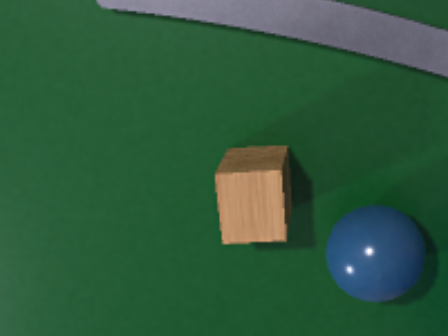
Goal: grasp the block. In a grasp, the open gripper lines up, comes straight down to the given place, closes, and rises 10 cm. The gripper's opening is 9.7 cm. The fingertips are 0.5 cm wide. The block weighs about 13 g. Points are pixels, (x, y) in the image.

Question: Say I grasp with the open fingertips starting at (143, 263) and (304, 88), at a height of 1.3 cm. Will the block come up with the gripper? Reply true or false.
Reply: false
